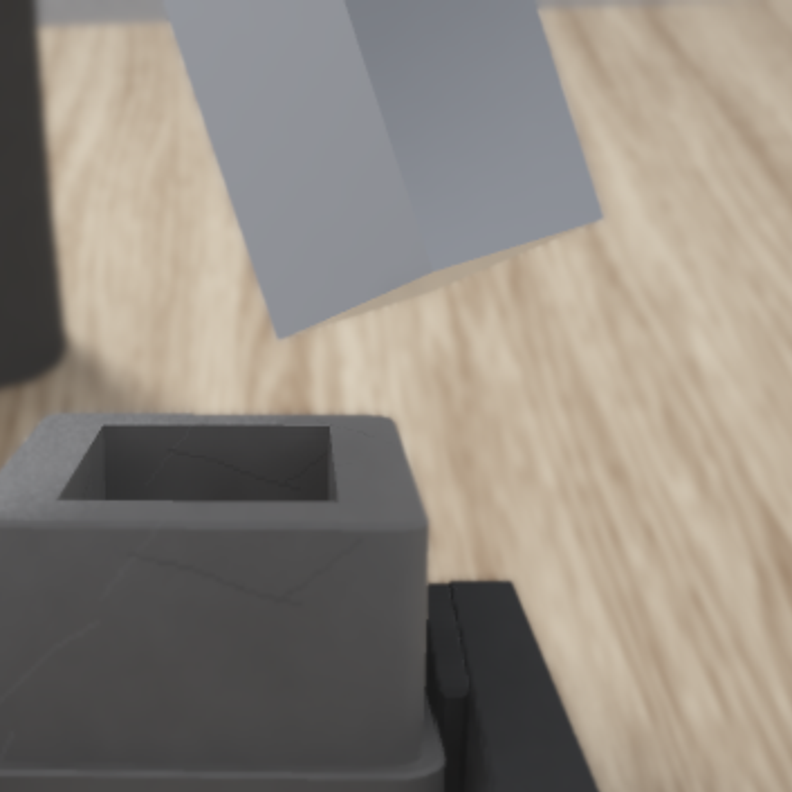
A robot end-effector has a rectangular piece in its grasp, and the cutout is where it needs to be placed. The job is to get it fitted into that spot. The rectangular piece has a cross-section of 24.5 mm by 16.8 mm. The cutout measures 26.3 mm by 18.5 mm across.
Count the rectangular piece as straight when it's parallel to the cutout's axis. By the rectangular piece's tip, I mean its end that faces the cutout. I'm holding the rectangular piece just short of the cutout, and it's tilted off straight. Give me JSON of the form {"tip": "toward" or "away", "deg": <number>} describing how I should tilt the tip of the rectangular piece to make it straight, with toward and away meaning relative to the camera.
{"tip": "away", "deg": 10}

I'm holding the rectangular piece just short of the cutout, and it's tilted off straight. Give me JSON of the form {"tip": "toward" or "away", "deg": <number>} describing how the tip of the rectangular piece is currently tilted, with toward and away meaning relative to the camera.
{"tip": "toward", "deg": 10}

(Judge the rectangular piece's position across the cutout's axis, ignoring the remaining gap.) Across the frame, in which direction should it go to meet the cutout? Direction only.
left

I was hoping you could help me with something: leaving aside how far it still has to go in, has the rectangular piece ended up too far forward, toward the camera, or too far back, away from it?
back

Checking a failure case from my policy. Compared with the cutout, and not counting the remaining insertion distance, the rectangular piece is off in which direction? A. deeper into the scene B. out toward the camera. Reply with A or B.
A

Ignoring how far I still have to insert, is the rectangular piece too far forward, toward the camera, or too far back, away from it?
It's too far back.

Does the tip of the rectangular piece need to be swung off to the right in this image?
No.

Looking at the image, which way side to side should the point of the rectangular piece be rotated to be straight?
Left
